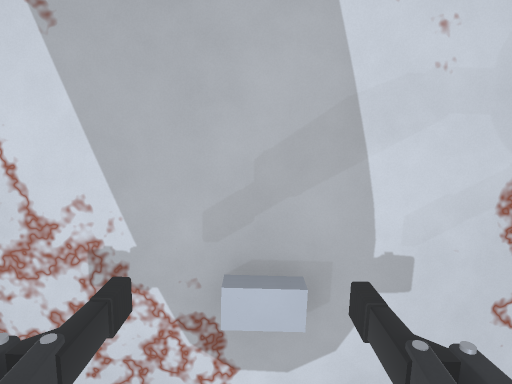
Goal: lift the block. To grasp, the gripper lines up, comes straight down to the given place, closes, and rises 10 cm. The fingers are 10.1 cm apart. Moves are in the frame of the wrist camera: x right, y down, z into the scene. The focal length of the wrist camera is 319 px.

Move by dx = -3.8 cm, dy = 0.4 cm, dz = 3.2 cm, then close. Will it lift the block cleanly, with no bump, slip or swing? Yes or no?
No

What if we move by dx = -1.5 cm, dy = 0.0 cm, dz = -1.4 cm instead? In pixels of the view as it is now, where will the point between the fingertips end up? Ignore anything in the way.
(204, 307)
